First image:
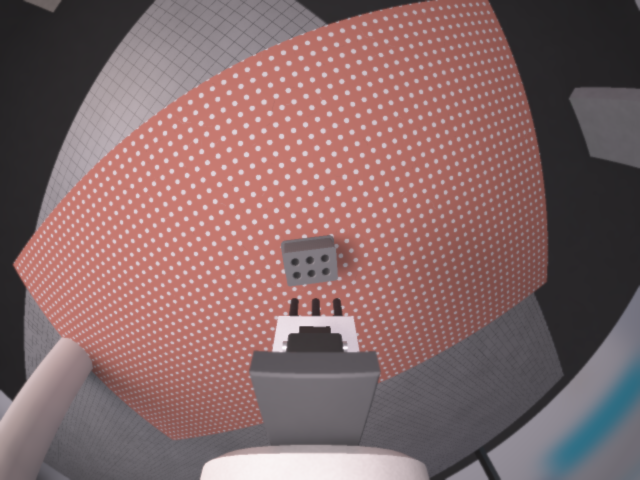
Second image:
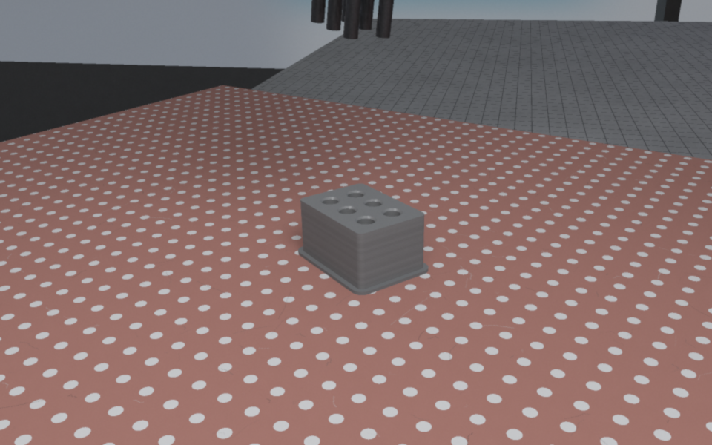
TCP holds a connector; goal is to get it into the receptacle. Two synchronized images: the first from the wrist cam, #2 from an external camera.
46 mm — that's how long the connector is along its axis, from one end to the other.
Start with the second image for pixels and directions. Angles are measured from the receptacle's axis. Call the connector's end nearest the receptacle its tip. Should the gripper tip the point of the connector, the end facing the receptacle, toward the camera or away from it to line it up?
Toward the camera
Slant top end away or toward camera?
away
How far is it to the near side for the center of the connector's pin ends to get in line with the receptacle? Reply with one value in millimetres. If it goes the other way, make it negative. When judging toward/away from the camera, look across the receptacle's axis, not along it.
-5.1
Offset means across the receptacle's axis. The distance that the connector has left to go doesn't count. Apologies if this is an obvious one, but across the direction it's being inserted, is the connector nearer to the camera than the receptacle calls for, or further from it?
nearer
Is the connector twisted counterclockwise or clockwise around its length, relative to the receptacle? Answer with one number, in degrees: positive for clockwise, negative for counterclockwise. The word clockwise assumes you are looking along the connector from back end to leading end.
5.5
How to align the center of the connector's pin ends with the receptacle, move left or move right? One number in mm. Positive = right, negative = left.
2.8
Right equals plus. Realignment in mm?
2.8 mm
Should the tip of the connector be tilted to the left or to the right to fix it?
The tip should be tilted to the right.
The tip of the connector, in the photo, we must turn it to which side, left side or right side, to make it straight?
right
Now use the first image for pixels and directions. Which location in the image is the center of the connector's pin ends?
(315, 309)
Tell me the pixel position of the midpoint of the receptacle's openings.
(311, 267)
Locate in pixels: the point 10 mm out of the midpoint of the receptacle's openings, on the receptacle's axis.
(312, 272)
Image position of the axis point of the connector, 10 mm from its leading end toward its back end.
(315, 320)
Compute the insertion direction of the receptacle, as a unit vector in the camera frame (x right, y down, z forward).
[-0.11, -0.36, 0.93]
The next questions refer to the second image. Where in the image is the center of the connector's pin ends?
(349, 29)
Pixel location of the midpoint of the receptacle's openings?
(360, 206)
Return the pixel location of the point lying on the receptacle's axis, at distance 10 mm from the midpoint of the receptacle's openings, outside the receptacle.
(360, 181)
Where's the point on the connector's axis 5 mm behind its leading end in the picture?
(350, 13)
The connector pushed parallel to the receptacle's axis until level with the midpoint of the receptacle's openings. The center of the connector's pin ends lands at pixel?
(353, 211)
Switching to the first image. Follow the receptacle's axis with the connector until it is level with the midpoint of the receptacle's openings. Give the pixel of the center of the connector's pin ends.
(307, 261)
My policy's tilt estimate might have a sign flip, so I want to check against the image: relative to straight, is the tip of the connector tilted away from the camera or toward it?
The tip is tilted toward the camera.
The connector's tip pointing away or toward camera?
toward
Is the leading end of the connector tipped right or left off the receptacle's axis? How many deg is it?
6.4° right
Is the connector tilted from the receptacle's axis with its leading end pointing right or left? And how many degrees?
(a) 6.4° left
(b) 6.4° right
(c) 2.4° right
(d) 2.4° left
b
